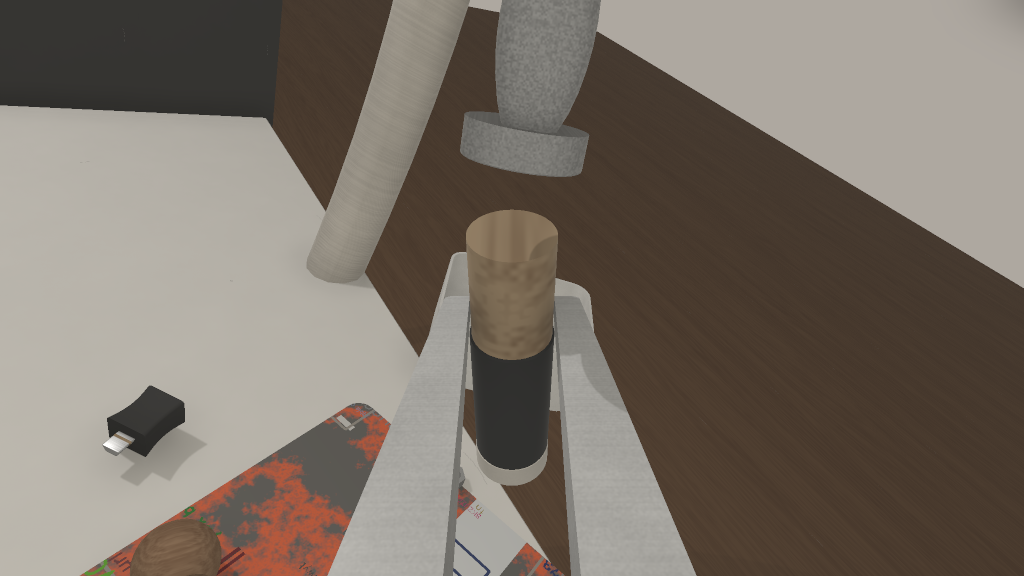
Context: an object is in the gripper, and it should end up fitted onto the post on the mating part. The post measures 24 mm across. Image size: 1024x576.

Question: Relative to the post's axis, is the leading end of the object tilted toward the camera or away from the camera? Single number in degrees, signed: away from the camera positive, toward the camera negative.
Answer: -17.6

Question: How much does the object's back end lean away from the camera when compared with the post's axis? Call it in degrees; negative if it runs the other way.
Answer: 17.6

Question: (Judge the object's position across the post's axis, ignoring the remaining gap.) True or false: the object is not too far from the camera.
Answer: True

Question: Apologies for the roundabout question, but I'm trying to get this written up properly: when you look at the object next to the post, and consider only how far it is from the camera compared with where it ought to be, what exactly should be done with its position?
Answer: Move it farther from the camera

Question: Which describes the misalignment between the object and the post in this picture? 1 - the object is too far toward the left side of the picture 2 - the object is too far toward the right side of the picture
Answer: 2

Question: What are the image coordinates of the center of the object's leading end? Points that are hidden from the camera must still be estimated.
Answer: x=520, y=161

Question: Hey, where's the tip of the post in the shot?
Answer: x=511, y=234

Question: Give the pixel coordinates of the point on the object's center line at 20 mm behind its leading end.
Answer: x=536, y=70

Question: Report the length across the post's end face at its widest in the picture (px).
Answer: 92

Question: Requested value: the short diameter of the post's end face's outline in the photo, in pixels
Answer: 52

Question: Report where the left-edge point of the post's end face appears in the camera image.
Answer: x=465, y=234

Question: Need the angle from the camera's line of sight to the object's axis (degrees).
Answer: 80.3

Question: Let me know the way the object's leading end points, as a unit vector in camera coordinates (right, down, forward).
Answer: [-0.16, 0.91, 0.37]

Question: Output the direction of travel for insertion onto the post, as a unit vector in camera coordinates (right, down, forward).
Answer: [0.00, 0.77, 0.64]

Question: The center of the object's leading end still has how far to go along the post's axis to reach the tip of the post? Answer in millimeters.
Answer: 22 mm

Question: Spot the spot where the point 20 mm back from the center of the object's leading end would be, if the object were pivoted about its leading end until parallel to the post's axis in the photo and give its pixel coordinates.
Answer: x=521, y=75

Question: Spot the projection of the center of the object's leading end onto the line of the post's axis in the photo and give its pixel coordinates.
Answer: x=511, y=155

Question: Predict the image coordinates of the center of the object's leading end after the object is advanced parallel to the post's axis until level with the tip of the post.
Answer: x=520, y=240
